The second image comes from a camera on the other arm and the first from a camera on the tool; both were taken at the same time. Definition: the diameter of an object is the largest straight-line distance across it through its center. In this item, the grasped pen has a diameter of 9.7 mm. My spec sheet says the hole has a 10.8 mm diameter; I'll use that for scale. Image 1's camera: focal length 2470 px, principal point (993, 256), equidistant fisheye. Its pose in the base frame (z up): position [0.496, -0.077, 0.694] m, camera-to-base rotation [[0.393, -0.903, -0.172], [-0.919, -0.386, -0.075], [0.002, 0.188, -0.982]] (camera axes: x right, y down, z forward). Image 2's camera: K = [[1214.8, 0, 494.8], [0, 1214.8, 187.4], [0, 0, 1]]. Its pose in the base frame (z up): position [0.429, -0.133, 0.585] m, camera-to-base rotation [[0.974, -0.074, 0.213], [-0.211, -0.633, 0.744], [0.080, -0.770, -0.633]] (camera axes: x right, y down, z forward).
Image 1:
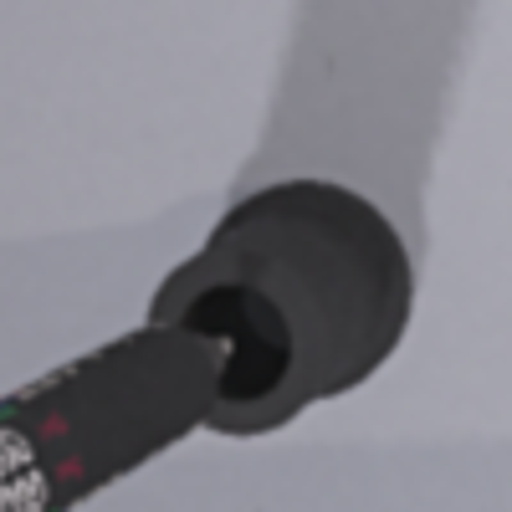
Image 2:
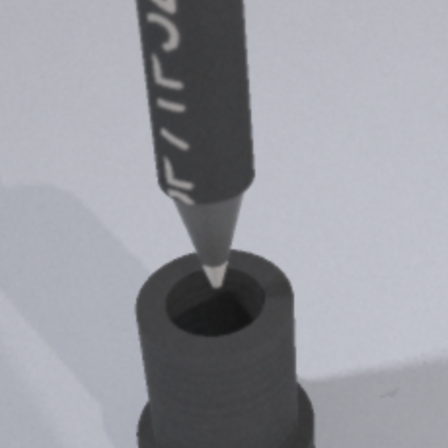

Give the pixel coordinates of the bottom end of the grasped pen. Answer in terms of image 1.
(226, 345)

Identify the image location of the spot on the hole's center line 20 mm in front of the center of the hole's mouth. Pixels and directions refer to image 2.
(202, 159)

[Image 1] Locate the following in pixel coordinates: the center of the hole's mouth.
(234, 343)

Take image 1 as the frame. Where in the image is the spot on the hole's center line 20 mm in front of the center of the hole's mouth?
(163, 397)

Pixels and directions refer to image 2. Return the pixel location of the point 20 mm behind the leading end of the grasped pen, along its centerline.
(202, 132)

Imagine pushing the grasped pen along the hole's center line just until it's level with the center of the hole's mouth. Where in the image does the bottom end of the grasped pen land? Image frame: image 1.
(234, 339)

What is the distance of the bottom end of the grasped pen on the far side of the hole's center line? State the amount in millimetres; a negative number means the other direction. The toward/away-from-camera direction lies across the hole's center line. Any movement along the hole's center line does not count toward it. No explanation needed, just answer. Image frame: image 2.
+0.1

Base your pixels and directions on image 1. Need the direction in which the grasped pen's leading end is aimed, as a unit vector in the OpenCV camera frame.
[0.06, -0.17, 0.98]

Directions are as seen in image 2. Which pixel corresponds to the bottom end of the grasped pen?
(216, 284)

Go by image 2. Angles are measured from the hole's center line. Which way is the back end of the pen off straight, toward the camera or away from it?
Away from the camera, by 4°.

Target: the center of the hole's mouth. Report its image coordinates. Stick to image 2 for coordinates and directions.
(215, 301)

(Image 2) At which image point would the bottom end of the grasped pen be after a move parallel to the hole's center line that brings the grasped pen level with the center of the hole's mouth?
(218, 300)

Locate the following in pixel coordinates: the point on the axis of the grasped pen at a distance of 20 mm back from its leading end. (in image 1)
(139, 395)

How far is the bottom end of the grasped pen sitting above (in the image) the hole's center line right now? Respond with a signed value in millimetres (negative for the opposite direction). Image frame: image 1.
+0.3
